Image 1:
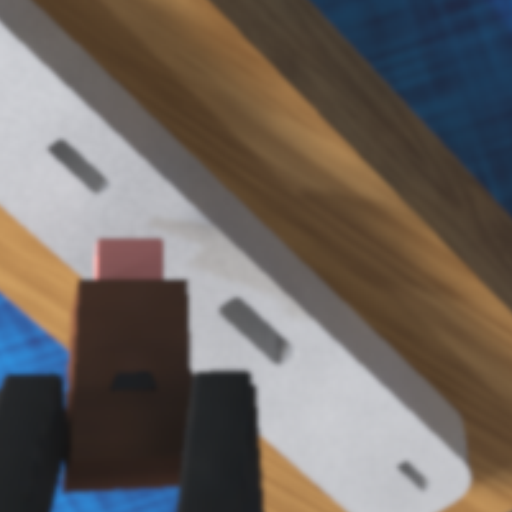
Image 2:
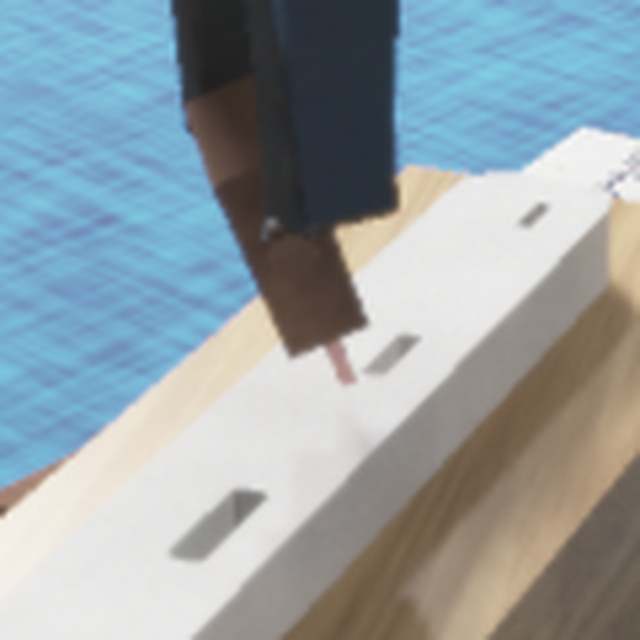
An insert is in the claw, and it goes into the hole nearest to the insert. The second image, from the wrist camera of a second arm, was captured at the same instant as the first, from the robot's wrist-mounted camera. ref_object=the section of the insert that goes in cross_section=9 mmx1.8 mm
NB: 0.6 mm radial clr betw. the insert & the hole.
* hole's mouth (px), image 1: (79, 166)
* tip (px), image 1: (129, 241)
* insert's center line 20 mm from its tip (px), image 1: (128, 388)
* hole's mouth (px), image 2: (391, 354)
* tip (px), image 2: (340, 360)
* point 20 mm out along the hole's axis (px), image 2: (382, 177)
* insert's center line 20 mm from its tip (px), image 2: (275, 210)
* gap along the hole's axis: 0.48 cm
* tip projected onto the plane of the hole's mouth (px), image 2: (343, 401)
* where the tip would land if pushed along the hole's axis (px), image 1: (134, 218)

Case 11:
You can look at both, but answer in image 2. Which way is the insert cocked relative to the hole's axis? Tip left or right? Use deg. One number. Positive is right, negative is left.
15

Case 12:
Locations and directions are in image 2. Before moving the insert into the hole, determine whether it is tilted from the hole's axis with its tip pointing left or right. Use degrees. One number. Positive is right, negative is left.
15

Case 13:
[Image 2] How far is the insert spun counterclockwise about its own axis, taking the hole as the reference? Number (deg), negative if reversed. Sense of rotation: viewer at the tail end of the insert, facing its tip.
38

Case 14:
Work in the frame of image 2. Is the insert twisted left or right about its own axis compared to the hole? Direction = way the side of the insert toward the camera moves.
right

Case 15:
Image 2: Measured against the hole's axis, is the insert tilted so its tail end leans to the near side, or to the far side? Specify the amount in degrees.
near side, 14 degrees

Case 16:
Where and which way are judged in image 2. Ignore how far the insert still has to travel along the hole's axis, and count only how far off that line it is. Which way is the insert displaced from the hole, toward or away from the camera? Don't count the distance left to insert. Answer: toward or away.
toward

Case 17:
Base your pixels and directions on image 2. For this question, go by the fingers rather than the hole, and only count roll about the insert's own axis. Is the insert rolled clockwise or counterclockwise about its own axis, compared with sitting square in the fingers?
clockwise

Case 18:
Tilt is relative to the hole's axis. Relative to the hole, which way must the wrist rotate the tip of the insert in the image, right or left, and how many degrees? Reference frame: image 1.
Right, 12 degrees
